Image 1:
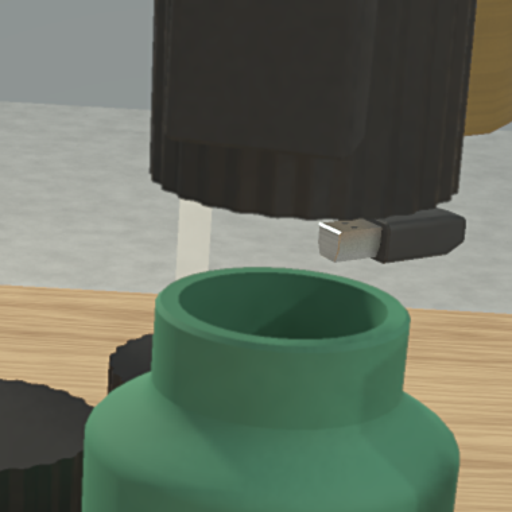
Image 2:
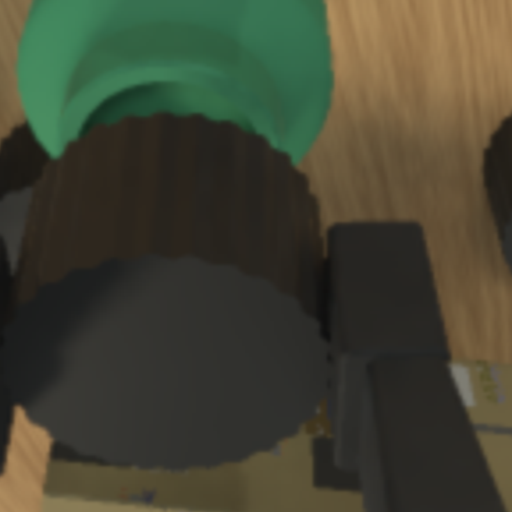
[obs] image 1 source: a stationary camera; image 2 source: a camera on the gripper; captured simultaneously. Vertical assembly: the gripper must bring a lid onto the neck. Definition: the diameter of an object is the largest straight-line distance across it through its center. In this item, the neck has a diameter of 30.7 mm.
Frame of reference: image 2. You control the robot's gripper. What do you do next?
Shift the lid 2 mm left and 2 mm away from the camera. Then push it straight on.
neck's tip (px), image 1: (283,304)
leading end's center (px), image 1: (303,178)
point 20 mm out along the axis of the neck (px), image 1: (296,138)
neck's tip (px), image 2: (168,159)
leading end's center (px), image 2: (175,228)
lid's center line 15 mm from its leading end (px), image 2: (169,318)
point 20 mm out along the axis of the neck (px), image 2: (160,260)
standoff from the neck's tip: 16 mm
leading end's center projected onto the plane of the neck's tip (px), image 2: (181,150)
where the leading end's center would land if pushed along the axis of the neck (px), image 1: (292,310)
